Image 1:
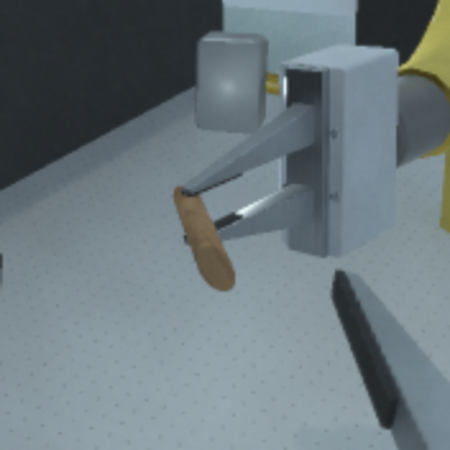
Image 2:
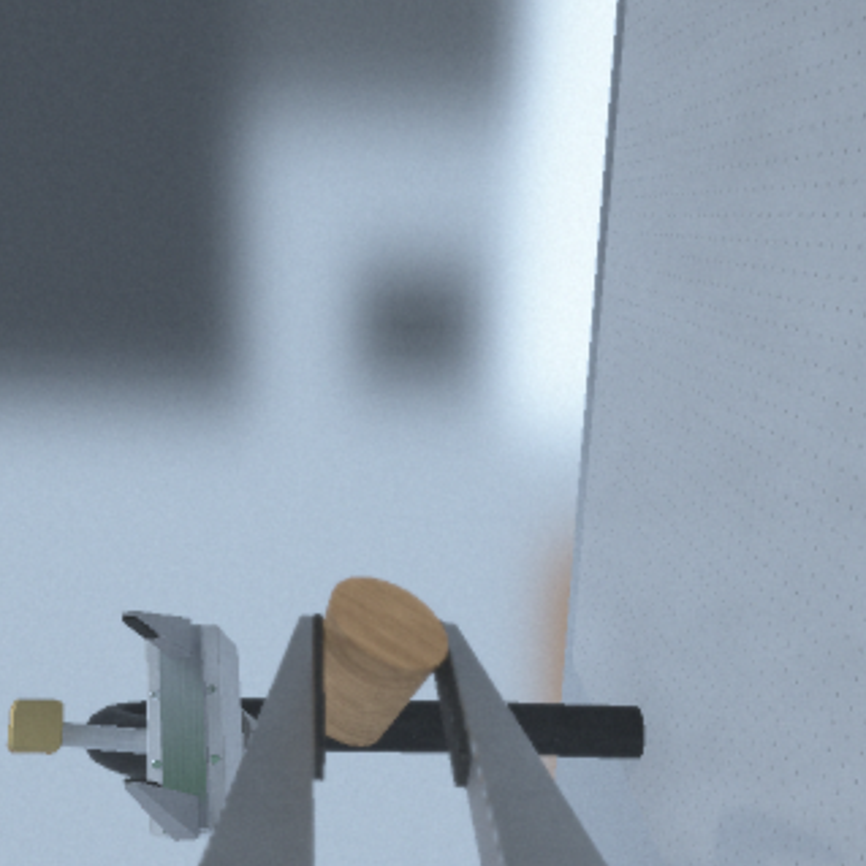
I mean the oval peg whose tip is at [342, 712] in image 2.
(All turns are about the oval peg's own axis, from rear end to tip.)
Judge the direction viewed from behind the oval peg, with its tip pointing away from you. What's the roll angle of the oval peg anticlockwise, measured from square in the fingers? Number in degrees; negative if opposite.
-29
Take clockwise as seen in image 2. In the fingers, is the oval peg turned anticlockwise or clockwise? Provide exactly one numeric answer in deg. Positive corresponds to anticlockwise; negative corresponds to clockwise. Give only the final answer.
-29
